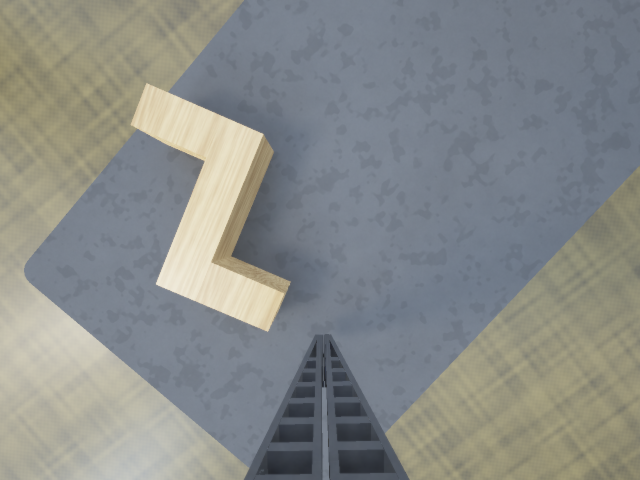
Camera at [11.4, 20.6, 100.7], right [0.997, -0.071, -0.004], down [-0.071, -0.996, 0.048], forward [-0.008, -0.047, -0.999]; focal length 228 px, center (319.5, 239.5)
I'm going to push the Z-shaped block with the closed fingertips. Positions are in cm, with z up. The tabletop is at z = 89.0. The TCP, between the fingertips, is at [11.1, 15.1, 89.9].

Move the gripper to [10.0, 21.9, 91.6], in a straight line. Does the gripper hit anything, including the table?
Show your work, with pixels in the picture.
Path of the gripper's tip: [323, 342] to [282, 198]
Height above the table: 0.9 cm to 2.6 cm
Nothing is in the way.
Answer: No.

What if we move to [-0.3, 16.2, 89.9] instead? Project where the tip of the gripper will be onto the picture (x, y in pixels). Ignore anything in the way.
[86, 336]

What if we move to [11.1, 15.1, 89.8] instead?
[323, 341]
